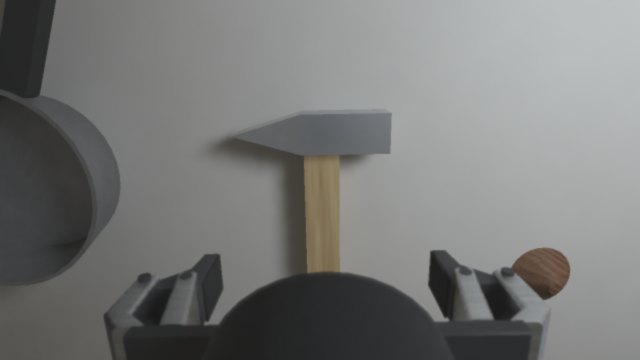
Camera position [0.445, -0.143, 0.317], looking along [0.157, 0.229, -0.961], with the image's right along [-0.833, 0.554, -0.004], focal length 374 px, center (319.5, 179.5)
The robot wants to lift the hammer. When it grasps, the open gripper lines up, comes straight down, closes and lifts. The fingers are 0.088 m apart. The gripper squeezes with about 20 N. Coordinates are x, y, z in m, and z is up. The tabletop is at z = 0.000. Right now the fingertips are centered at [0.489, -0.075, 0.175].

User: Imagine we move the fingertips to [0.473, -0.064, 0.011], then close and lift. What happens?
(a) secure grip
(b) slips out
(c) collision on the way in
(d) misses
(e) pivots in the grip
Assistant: e
